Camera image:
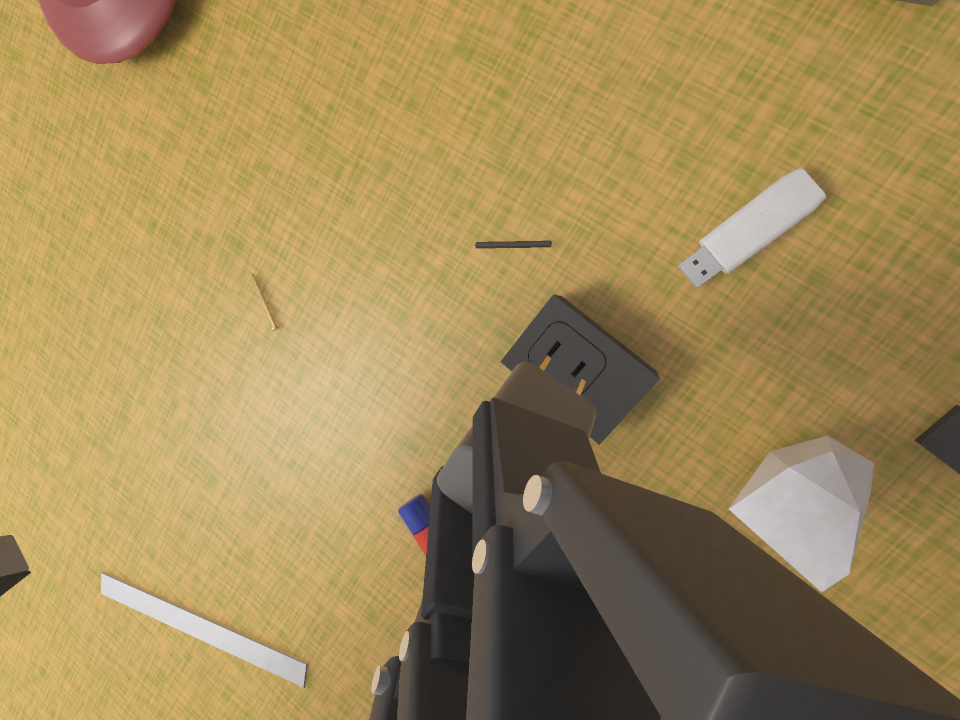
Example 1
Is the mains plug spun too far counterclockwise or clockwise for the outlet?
Counterclockwise
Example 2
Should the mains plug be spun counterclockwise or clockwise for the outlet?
Clockwise
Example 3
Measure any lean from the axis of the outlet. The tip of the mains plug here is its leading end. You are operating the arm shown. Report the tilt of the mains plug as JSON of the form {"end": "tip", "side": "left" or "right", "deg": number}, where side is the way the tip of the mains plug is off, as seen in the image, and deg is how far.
{"end": "tip", "side": "right", "deg": 5}
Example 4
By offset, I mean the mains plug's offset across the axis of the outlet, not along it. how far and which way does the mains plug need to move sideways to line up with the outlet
4.0 mm left
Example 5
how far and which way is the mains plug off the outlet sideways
4.0 mm right
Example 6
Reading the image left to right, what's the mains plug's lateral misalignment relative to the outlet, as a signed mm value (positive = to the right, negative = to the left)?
+4.0 mm
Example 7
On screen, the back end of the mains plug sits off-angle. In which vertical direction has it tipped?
Down
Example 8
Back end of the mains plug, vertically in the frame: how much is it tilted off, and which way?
17°, down
